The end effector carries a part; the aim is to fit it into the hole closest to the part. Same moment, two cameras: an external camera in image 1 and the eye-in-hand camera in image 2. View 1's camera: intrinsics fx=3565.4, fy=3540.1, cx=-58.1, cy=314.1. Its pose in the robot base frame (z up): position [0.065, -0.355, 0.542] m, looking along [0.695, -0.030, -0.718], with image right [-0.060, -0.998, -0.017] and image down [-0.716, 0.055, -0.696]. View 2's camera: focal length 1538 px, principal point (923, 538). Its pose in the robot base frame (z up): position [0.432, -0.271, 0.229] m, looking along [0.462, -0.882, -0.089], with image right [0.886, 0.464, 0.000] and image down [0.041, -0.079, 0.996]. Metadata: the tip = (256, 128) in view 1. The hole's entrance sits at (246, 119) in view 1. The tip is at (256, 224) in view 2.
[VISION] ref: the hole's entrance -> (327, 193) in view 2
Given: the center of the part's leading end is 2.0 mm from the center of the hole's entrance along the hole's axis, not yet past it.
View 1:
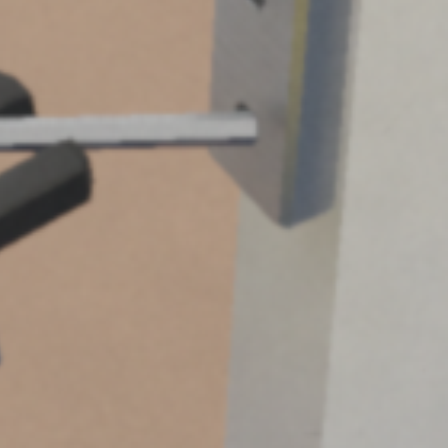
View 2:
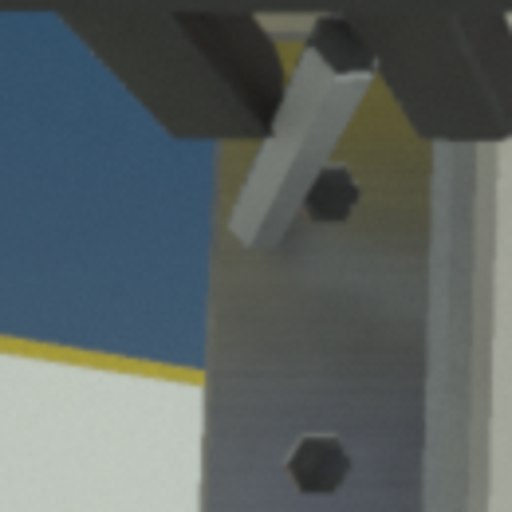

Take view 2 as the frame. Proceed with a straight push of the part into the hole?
No. Swing the part's back end 29.7° left, pivoting on its tip. Turn it 15.1° clockwise, as seen from its back end. Shift the part 5 mm right and 3 mm up in the image. Then slide it straight in.
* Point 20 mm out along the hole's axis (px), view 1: (131, 168)
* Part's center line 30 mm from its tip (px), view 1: (49, 134)
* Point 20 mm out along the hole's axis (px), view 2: (231, 113)
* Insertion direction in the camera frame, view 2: [-0.01, 0.09, 1.00]
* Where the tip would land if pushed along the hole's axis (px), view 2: (266, 230)
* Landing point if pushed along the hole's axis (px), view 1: (267, 123)
